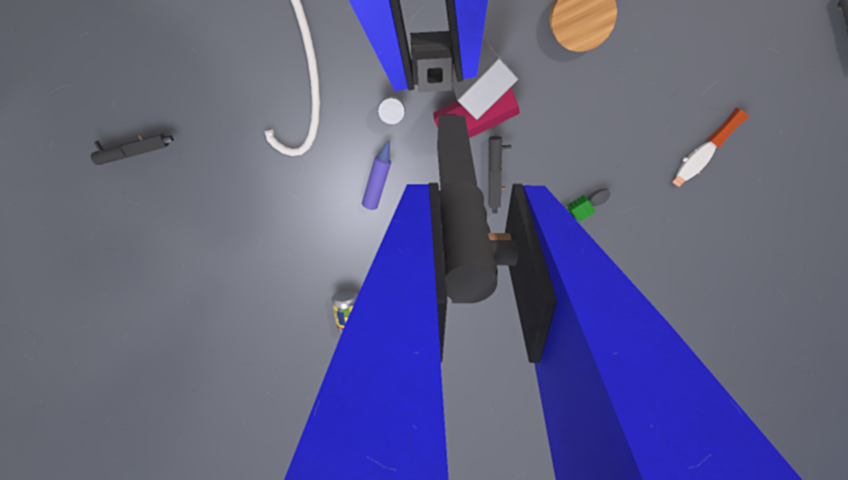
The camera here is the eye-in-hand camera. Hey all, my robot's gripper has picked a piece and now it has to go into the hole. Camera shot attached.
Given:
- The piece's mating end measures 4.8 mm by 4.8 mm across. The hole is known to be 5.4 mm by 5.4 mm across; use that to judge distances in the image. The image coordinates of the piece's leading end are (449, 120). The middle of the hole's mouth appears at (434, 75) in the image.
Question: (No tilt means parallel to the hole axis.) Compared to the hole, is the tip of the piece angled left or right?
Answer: Right.

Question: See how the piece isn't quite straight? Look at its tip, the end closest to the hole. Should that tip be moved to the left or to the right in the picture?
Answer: Left

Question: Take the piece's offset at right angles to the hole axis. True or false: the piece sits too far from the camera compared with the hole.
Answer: True

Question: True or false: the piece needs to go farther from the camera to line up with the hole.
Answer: False

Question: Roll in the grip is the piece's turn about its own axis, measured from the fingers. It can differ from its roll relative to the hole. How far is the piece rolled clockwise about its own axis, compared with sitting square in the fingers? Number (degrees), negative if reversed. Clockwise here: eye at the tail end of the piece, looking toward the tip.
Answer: 0.0

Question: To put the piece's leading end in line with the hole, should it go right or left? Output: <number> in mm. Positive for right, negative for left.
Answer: -1.7

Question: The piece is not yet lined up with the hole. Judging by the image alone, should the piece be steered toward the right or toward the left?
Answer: Toward the left

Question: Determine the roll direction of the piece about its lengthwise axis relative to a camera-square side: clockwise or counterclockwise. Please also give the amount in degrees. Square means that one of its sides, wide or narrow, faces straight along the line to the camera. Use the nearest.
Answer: 9.9° clockwise

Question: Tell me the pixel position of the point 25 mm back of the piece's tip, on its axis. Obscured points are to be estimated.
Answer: (454, 163)

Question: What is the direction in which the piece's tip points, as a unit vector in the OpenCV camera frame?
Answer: [-0.02, -0.64, 0.77]

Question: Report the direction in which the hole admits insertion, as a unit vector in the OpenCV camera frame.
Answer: [-0.06, -0.64, 0.77]

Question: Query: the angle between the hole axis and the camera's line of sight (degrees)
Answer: 22.9

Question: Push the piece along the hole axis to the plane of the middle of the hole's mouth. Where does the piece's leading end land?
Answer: (442, 88)

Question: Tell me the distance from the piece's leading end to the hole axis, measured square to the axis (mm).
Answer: 5.4
